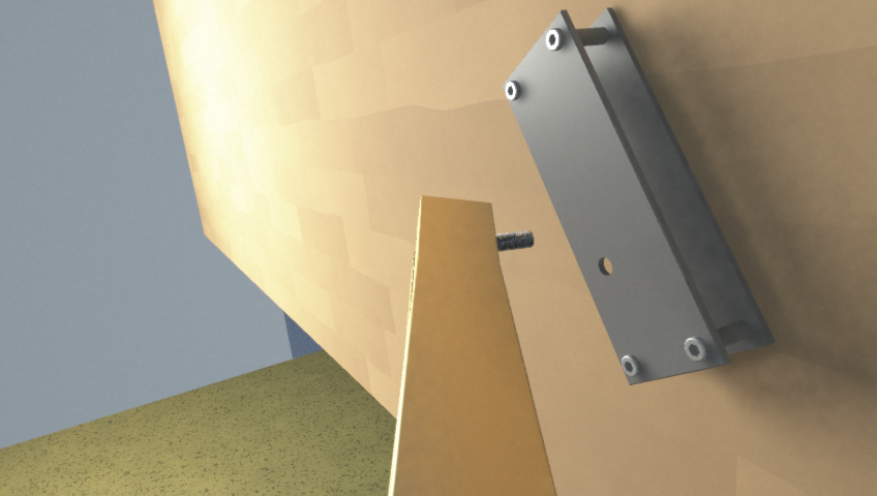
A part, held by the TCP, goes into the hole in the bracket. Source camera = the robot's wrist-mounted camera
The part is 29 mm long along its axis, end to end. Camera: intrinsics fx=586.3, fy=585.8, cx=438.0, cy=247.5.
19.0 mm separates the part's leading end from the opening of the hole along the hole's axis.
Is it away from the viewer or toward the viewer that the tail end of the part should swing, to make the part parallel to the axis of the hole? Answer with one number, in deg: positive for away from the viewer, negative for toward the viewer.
-6

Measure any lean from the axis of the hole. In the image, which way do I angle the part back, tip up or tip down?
Tip up

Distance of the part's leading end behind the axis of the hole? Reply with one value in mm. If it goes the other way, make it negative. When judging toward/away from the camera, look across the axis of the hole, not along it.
4.6

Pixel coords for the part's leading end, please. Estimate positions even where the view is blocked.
(530, 239)

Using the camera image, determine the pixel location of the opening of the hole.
(605, 266)

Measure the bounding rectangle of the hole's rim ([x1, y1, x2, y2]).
[598, 257, 612, 275]

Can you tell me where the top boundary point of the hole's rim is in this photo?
(602, 257)

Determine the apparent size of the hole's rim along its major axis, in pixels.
19 px

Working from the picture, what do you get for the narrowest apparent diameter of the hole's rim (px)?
13 px

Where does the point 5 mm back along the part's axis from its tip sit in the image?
(514, 241)

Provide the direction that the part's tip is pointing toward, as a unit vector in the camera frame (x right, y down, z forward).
[0.94, -0.11, 0.34]

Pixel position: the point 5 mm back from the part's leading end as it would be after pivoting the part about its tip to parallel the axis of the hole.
(516, 242)

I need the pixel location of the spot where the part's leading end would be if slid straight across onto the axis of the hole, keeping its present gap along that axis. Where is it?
(553, 282)

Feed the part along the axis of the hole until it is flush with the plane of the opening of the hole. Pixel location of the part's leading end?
(581, 225)
